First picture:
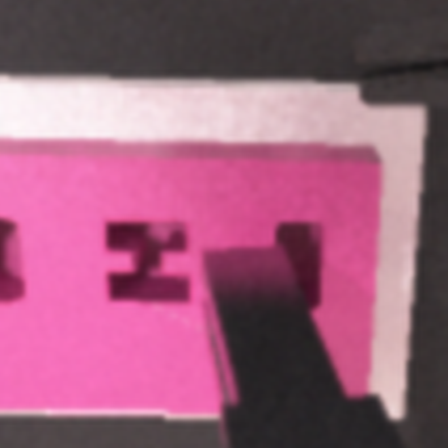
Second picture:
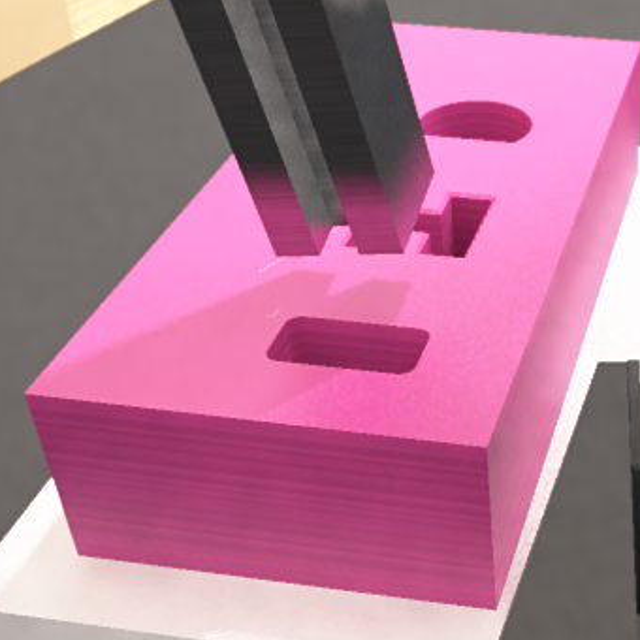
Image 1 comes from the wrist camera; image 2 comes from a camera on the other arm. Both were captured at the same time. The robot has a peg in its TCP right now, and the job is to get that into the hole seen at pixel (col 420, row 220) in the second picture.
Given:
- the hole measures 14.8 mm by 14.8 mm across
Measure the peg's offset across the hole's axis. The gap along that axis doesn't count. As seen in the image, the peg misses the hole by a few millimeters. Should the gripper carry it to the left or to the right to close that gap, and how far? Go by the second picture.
To the right, 7.0 mm

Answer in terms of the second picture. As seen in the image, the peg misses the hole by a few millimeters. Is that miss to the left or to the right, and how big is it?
To the left, 7.0 mm

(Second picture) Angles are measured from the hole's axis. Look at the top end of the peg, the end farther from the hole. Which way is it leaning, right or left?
Left

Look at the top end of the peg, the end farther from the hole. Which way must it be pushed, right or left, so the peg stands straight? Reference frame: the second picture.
Right

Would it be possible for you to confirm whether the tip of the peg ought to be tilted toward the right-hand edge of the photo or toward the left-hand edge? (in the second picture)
It ought to be tilted toward the left-hand edge.

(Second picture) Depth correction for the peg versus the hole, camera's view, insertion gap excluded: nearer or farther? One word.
farther

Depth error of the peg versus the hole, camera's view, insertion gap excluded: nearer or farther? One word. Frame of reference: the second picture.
nearer

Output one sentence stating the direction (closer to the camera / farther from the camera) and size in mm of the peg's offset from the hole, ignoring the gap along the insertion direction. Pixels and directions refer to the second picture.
The peg is 15.9 mm closer to the camera.

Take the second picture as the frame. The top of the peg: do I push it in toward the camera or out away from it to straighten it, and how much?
Out away from the camera, 6 degrees

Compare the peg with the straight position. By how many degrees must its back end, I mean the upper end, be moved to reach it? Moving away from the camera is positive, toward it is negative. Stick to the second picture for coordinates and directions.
+6°

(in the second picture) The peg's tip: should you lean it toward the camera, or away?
toward
